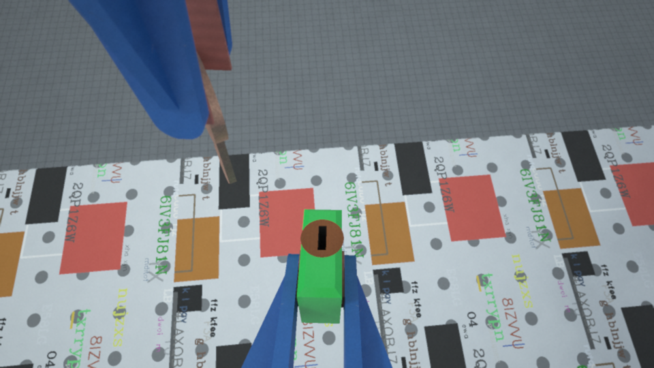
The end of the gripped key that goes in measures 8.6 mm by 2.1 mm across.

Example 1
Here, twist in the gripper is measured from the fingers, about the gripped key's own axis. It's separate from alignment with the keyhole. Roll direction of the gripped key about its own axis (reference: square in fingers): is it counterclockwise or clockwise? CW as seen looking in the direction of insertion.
Counterclockwise
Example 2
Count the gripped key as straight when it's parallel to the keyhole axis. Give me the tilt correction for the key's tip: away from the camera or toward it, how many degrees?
Toward the camera, 3°
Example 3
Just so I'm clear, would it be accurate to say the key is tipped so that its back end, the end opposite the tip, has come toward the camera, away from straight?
Yes
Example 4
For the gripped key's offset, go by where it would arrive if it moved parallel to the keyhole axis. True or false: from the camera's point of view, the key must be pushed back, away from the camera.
False
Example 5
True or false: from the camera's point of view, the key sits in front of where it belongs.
False
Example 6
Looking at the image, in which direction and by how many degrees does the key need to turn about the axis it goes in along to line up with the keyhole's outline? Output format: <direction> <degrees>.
clockwise 30
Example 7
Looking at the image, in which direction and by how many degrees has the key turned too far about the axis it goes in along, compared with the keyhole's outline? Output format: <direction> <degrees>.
counterclockwise 30
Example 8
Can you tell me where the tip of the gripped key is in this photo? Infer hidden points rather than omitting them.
(230, 178)
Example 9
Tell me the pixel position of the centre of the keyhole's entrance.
(322, 237)
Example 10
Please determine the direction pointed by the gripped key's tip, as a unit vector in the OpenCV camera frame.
[-0.03, 0.60, 0.80]
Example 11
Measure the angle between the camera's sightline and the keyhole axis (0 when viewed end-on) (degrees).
30
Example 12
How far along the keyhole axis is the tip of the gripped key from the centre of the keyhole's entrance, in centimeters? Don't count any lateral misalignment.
2.2 cm
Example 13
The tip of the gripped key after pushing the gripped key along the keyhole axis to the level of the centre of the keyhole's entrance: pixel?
(244, 220)
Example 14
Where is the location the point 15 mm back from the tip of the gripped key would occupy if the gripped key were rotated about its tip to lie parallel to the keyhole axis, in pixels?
(217, 141)
